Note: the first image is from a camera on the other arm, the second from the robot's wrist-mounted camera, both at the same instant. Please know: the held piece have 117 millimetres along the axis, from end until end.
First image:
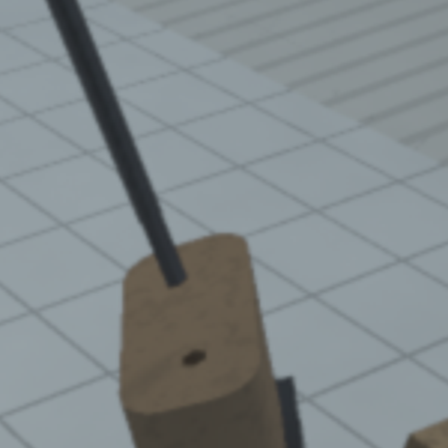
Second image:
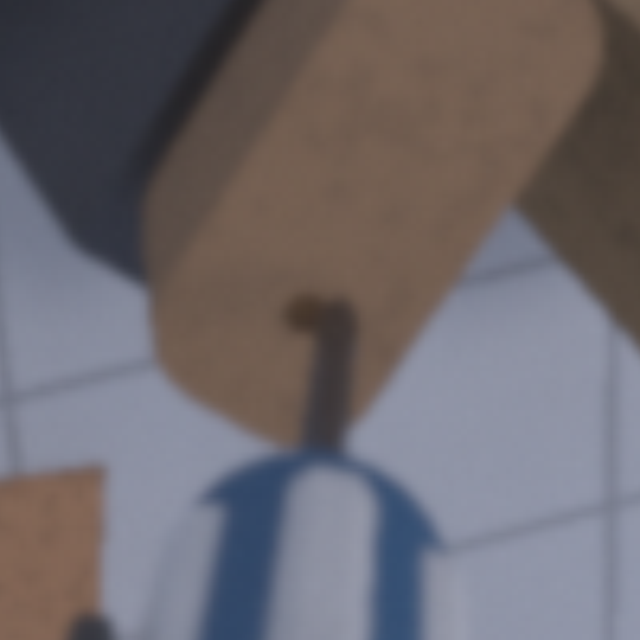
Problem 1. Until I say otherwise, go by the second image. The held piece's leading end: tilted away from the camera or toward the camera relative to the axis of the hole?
away
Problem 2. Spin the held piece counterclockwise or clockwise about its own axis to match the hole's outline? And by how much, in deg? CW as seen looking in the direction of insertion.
Can't tell exactly from this view: probably between 25° clockwise and 12° counterclockwise. A closer look or another angle would help.
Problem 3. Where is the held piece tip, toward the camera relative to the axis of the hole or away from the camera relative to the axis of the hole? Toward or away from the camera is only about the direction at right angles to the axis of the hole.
toward
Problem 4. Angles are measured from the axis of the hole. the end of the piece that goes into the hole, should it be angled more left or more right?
left
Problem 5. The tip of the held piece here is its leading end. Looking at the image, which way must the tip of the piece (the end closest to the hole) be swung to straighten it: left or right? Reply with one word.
left
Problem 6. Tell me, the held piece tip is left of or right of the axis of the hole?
right
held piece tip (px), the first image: [177, 281]
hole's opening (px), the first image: [193, 357]
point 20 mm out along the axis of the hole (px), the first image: [160, 226]
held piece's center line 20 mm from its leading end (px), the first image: [120, 144]
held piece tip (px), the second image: [338, 316]
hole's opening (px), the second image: [305, 314]
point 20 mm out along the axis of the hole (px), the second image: [321, 403]
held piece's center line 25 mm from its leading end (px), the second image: [329, 398]
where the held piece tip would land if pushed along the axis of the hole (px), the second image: [330, 276]
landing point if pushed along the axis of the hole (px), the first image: [192, 343]
